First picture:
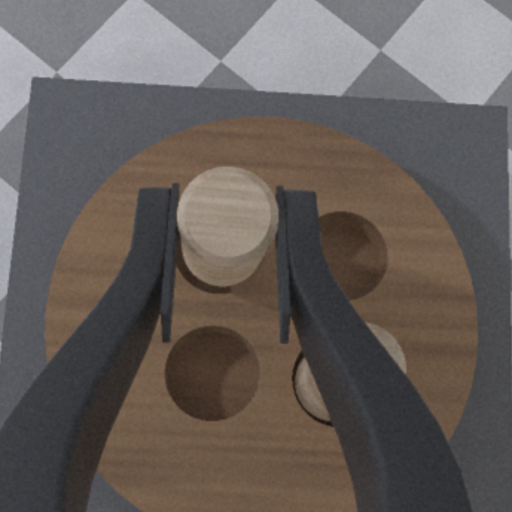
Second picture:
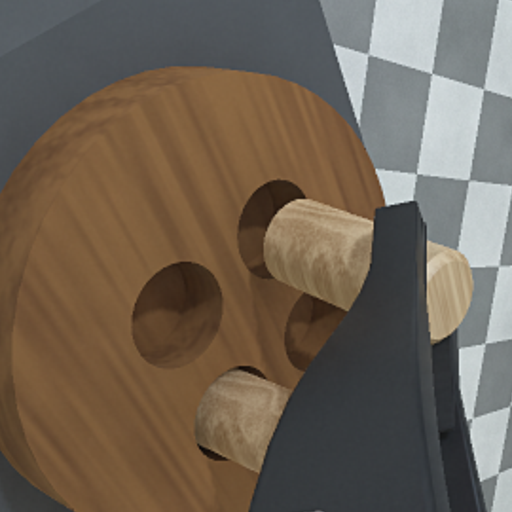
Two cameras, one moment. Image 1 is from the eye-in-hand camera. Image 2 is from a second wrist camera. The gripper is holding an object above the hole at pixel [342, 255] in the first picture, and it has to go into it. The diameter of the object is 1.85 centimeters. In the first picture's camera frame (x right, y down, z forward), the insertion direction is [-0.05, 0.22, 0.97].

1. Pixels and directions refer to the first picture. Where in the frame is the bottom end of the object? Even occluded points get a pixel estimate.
(222, 246)
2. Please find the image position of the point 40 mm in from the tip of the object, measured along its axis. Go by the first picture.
(227, 217)
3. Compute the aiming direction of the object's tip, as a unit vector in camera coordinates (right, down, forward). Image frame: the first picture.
[-0.07, 0.13, 0.99]
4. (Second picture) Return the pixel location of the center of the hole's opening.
(317, 327)
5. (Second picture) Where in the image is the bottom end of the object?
(293, 239)
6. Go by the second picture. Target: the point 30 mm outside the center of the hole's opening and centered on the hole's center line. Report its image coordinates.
(417, 361)
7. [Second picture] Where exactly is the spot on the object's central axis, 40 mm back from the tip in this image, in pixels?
(435, 295)
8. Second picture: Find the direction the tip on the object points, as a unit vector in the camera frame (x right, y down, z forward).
[-0.77, -0.32, 0.56]
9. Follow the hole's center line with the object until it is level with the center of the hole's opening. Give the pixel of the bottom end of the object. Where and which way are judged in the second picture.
(275, 234)
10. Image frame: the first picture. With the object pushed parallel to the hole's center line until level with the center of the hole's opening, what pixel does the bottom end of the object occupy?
(222, 252)
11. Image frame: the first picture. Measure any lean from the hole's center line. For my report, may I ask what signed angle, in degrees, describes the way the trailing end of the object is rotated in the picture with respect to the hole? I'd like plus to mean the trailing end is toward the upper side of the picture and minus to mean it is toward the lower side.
-5.4°
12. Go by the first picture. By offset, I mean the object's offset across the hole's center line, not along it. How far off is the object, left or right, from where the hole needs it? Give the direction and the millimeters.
28.5 mm left
